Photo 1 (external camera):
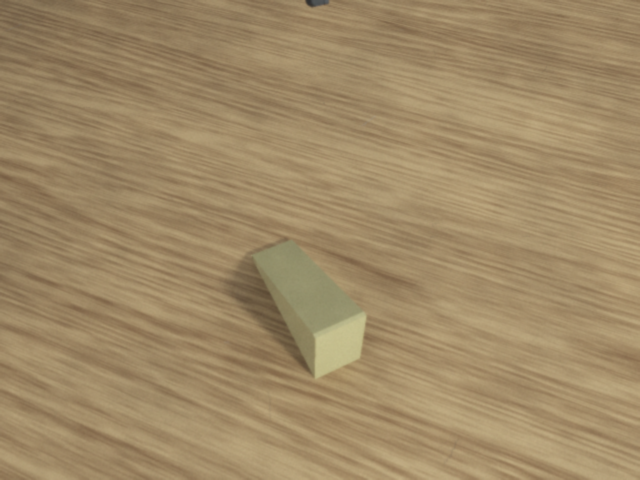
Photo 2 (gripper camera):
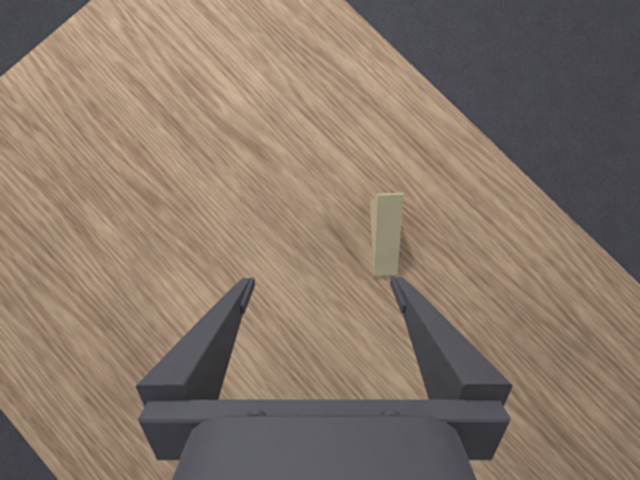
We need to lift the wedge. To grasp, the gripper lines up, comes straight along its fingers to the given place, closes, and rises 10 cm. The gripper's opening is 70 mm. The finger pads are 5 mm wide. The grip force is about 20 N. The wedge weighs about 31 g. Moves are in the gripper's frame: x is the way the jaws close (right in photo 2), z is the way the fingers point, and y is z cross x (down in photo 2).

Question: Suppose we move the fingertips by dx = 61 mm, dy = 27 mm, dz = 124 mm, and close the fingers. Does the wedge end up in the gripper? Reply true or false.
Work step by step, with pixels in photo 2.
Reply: Open fingertips: (349, 231) and (421, 231)
Their height above the table: 9 mm
Way in: clear.
The fingers overlap it by 14 mm from their tips.
Width at the pads: 22 mm
Once gripped, the pads press on it head-on.
Weight: about 31 g
Center of mass: (385, 226)
The pads can hold that.
Answer: true

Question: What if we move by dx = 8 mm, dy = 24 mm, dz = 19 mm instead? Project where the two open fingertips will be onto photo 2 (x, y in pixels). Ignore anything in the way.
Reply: (279, 296) and (392, 296)

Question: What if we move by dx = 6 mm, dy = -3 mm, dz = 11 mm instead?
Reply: (269, 265) and (396, 265)

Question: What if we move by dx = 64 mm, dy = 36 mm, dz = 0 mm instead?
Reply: (373, 332) and (496, 331)

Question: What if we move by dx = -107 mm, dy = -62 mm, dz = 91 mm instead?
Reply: (125, 138) and (221, 137)

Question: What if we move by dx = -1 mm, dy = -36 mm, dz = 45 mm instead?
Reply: (263, 190) and (377, 189)

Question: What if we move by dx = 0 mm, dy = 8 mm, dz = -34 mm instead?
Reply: (239, 343) and (406, 342)

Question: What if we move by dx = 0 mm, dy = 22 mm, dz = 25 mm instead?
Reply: (267, 287) and (377, 286)

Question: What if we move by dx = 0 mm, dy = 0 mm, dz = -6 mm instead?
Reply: (252, 287) and (392, 287)
